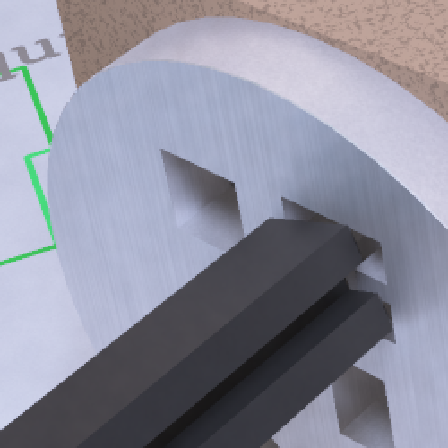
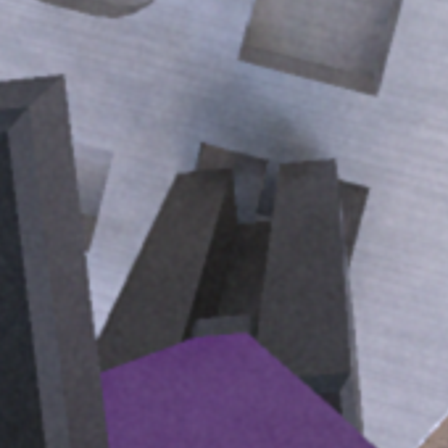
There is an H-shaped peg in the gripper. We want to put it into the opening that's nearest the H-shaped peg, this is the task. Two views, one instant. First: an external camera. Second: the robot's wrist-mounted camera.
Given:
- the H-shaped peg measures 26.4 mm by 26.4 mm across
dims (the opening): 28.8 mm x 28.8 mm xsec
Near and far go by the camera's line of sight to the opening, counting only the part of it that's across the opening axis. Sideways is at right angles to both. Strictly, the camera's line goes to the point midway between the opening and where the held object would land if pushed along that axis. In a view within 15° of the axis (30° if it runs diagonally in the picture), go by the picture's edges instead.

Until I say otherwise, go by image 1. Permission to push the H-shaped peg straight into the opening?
Not yet. Turn the H-shaped peg 21° clockwise, as seen from its tail end. Then guide it straight in.

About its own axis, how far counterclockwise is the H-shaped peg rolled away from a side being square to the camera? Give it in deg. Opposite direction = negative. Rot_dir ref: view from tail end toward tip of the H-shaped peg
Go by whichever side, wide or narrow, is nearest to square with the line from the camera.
-28
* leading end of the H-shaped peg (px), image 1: (334, 269)
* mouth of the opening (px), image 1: (338, 270)
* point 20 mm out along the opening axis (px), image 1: (275, 324)
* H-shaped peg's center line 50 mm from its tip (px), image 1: (168, 408)
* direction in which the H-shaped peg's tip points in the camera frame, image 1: [0.63, -0.45, 0.63]
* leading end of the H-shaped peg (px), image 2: (265, 242)
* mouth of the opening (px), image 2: (263, 247)
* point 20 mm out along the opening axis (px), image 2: (257, 290)
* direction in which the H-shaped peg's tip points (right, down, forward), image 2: [0.09, -0.03, 1.00]
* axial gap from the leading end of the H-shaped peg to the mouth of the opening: 0.0004 m
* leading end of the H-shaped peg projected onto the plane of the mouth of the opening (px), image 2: (265, 242)
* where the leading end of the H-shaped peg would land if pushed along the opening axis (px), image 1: (335, 268)
